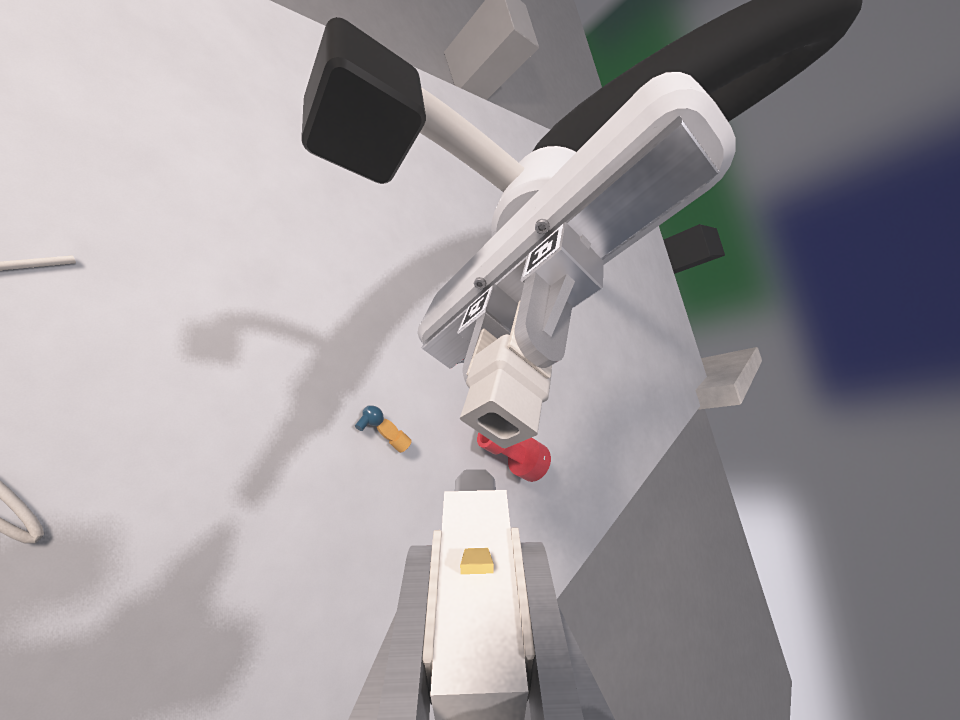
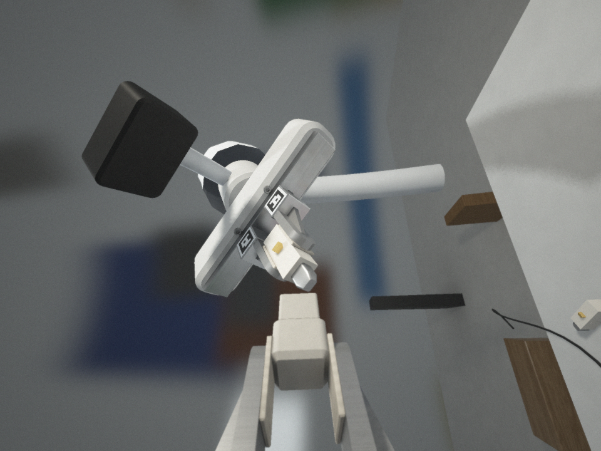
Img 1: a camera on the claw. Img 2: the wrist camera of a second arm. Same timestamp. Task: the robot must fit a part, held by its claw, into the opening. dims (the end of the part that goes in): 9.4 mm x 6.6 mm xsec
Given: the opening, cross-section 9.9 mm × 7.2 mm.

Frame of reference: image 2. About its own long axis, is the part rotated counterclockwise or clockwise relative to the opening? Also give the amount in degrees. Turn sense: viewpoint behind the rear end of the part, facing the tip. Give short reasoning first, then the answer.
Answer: Across its tip, its midline runs from [305, 290] to [314, 280]
Matched to the opening, that would run from [309, 290] to [309, 280]
So it's rolled about 42° counterclockwise
So: counterclockwise, 42°
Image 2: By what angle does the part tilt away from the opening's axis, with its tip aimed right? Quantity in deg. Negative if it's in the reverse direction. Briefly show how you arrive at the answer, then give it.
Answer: Tip at [309, 285]
30 mm back along its center line: [285, 249]
If it were straight, that would be at [306, 245]
The difference has a component of 20.3 px left
At about 1.86 px/mm, that's 20.3 / 1.86 = 10.9 mm
Its rear end leans asin(10.9 / 30) = 21° that way, so its tip points right
So: 21
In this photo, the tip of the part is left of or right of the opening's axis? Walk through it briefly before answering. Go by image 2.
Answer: Tip at [309, 285], opening at [298, 309]
Gap along the axis ≈ 12.6 mm
Pushed straight in, it lands at [312, 309]
Its miss has a component of 13.3 px right
Scale that way ≈ 2.62 px/mm
Offset = 13.3 / 2.62 = 5.1 mm
So: right
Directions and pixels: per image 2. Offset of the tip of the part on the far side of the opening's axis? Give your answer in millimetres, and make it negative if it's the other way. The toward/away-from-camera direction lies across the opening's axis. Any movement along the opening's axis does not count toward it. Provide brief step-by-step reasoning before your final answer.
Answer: Image 2: tip at [309, 285], opening at [298, 309]
Image 1: tip at [475, 475], opening at [498, 426]
Let g be the gap along the axis, d the offset away from image 2's camera, and s the offset to the right in image 2
s ≈ 5.1 mm
In image 2 it looks 9.4 mm out along the axis: 0.76 g - 0.65 d + 0.02 s = 9.4
In image 1 it looks 12.8 mm out along the axis: 0.83 g + 0.33 d + 0.45 s = 12.8
Solving: g = 12.5 mm, d = 0.3 mm
So: 0.3
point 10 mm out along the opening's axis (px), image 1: [489, 460]
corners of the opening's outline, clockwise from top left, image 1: [474, 420], [492, 411], [521, 431], [502, 439]
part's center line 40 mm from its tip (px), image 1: [479, 681]
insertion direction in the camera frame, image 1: [0.23, -0.70, 0.68]
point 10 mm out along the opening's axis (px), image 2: [298, 290]
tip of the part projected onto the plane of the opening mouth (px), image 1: [486, 432]
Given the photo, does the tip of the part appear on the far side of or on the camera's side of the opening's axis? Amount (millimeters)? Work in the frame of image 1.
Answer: far side, 4.4 mm
